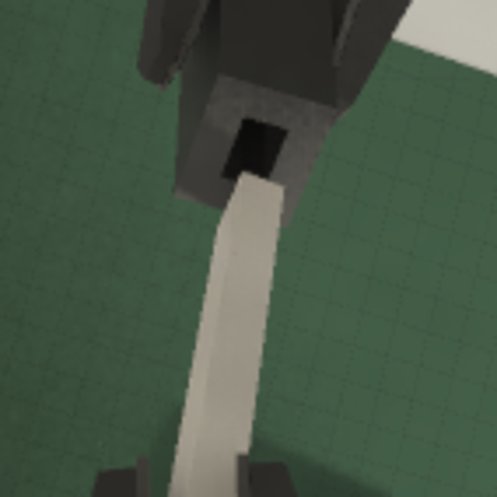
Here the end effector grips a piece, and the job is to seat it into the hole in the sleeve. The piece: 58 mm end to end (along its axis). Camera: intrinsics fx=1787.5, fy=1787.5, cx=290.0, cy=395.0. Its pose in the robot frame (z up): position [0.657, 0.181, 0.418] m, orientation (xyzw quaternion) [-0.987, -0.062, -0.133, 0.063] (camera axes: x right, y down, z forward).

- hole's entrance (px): (254,153)
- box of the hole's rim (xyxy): [220, 116, 289, 189]
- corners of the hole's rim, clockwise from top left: (243,116), (289,129), (264,189), (220,177)
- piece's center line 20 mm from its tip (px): (232,321)
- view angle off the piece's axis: 33.2°
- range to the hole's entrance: 18.3 cm
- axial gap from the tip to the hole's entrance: 2.6 mm
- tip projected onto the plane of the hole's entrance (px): (251,191)
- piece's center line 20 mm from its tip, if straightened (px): (251,327)
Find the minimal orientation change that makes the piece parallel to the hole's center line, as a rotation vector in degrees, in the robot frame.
[0, 3, 4]
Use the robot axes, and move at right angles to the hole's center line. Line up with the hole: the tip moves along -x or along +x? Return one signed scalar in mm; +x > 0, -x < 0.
-0.9
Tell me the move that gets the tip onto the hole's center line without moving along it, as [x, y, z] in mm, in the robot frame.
[-0.9, 3.0, 3.3]
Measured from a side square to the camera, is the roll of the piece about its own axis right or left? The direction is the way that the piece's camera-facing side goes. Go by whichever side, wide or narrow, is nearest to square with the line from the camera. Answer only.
right
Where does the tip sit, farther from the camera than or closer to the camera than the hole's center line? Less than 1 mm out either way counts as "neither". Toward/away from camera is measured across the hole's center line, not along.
farther
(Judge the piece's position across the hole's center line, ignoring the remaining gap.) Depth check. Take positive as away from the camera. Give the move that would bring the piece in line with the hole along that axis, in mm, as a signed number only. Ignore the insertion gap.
-4.6
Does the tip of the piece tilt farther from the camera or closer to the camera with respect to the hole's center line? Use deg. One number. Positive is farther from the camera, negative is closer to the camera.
1.8
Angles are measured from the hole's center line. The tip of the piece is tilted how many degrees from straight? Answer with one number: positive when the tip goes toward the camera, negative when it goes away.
-1.8°
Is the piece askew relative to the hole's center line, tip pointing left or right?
right
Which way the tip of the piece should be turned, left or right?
It should be turned to the left.
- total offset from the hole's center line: 4.6 mm
